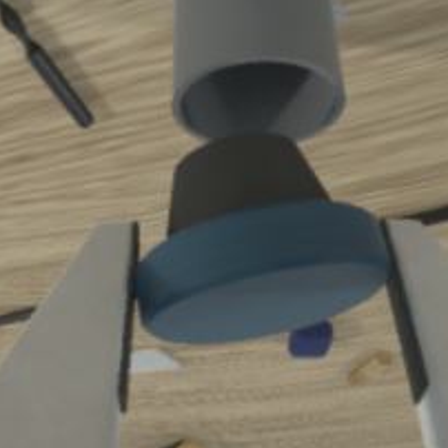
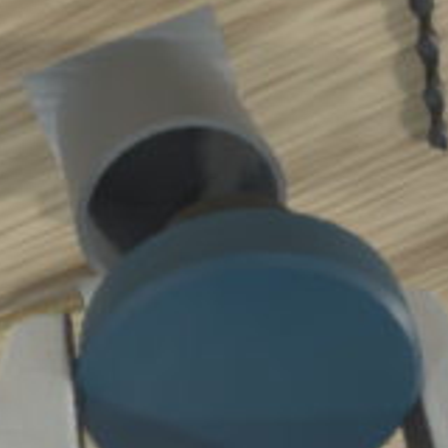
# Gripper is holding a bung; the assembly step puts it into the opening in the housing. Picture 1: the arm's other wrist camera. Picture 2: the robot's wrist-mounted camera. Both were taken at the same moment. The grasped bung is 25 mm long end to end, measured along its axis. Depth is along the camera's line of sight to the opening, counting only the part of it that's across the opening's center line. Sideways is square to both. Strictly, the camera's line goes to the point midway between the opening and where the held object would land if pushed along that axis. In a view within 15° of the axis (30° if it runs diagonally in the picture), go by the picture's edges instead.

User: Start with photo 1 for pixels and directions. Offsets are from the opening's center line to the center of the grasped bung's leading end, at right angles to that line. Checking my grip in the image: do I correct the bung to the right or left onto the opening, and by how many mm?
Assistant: Right, 4 mm
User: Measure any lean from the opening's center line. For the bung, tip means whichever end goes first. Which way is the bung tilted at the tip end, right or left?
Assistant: Left
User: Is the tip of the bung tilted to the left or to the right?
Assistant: The tip is tilted to the left.
